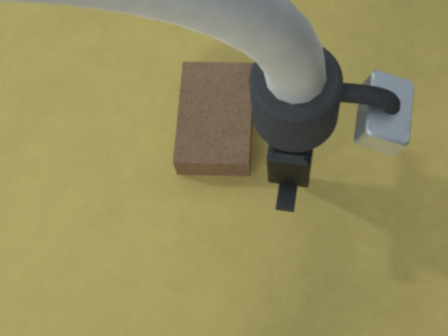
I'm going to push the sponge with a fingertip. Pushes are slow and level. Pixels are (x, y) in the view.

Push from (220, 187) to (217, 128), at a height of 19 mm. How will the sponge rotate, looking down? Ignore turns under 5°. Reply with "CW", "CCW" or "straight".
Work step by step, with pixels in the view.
In the view, it goes mostly up.
The center of mass is at (215, 118).
The push's line passes through the center of mass.
Pushing up, through the center of mass, slides it with almost no turn.
Answer: straight
